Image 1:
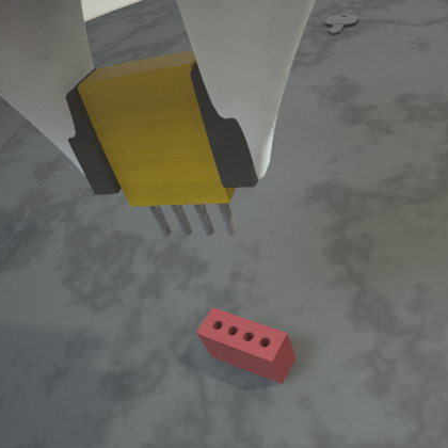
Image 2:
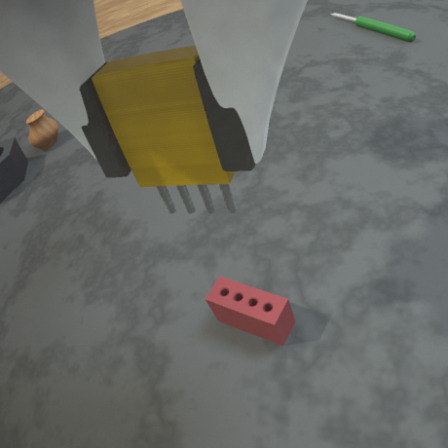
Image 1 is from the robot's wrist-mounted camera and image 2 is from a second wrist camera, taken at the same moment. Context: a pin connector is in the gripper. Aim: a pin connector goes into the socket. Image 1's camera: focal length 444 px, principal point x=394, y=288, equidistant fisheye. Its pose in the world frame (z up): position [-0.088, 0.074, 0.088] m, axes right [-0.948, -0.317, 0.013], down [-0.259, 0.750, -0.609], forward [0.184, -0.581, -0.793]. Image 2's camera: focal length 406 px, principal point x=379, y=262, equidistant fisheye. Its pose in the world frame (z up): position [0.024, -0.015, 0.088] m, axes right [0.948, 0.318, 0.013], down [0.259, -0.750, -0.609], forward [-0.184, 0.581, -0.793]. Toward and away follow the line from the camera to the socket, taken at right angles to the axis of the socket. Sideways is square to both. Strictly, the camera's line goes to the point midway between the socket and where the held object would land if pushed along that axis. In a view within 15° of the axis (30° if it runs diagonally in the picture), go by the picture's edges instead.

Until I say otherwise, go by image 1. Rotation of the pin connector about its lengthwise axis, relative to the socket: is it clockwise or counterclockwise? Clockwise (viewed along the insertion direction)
Counterclockwise
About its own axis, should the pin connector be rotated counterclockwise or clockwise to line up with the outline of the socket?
Clockwise
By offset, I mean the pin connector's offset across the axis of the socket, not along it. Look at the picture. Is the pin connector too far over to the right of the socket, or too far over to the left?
right
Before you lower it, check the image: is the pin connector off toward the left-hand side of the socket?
No
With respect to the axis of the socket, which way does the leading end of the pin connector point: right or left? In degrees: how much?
0.0°
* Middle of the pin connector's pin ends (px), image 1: x=198, y=232
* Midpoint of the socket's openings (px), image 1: x=240, y=333
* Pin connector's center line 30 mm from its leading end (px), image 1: x=149, y=103
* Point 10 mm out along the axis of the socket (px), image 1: x=229, y=311
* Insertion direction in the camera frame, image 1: [-0.01, 0.61, 0.79]
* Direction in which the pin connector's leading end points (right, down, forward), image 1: [-0.01, 0.61, 0.79]
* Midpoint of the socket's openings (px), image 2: x=245, y=299
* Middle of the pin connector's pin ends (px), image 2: x=201, y=210
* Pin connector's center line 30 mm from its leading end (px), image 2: x=157, y=93
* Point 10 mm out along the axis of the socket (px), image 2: x=236, y=279
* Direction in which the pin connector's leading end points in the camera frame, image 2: [-0.01, 0.61, 0.79]
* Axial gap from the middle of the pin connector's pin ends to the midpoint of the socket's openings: 37 mm
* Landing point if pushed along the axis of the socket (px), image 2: x=242, y=300
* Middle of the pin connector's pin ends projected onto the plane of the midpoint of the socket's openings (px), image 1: x=243, y=331
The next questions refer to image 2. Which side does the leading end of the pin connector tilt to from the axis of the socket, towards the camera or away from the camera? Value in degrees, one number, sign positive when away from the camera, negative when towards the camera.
0.0
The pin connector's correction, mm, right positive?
1 mm
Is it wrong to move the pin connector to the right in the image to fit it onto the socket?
No
